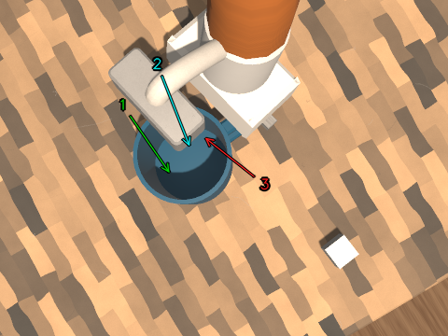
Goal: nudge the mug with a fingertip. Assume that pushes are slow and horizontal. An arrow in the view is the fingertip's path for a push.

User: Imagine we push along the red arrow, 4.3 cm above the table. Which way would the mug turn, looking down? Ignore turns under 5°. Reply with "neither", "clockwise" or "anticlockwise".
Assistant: anticlockwise
